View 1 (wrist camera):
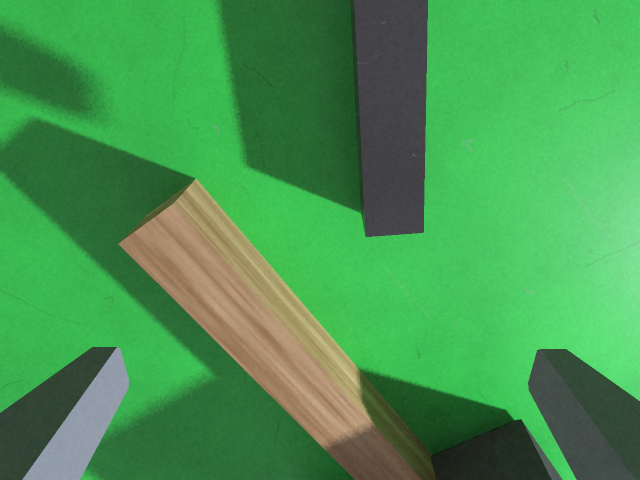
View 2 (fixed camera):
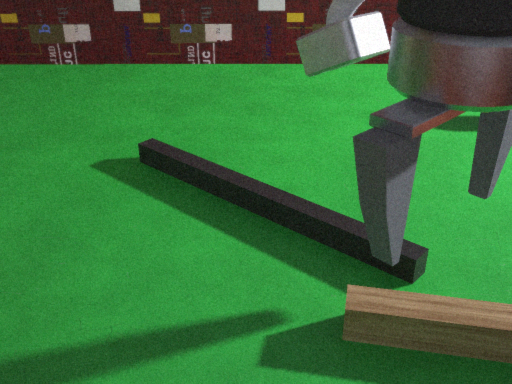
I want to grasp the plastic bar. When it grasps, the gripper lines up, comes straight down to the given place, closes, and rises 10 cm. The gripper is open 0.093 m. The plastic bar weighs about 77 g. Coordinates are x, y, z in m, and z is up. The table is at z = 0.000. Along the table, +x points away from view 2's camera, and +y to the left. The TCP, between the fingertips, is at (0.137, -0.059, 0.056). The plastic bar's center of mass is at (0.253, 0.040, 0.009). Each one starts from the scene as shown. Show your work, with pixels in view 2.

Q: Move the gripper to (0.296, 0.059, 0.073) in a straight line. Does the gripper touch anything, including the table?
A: Path of the gripper's tip: (436, 224) to (234, 101)
Height above the table: 0.056 m to 0.073 m
Nothing is in the way.
Answer: No

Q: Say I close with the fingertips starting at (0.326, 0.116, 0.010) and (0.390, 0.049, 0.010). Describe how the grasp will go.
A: Open fingertips: (172, 158) and (248, 130)
Their height above the table: 0.010 m
Way in: a finger hits the plastic bar at (175, 151).
Answer: A finger hits the plastic bar on the way in.

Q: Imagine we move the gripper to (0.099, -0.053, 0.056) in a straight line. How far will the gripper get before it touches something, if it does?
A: Path of the gripper's tip: (436, 224) to (445, 264)
Height above the table: 0.056 m to 0.056 m
Nothing is in the way.
Answer: All the way
